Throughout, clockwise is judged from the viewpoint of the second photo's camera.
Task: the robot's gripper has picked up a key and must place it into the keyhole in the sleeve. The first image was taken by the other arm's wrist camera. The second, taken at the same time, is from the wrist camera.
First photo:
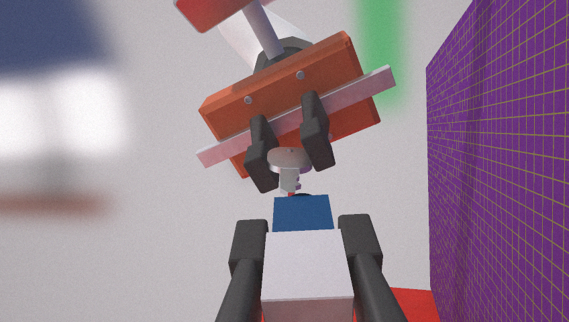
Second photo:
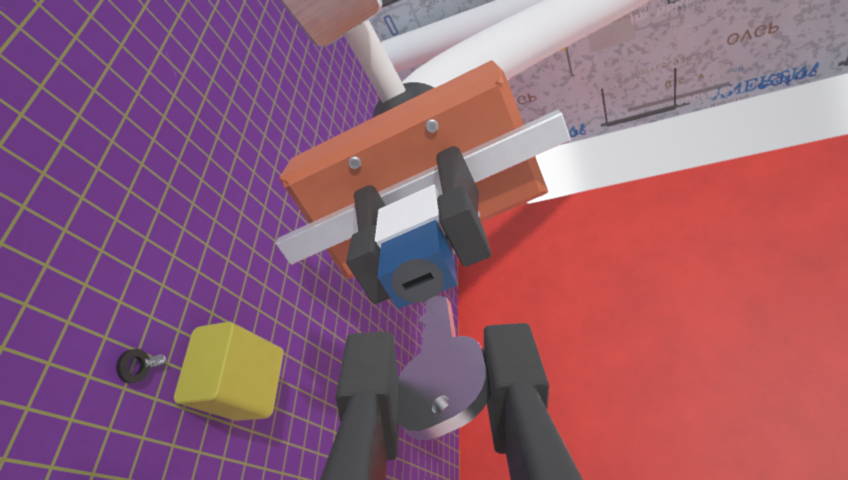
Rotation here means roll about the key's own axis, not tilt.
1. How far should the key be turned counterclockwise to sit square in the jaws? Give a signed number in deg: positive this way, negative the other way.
-28
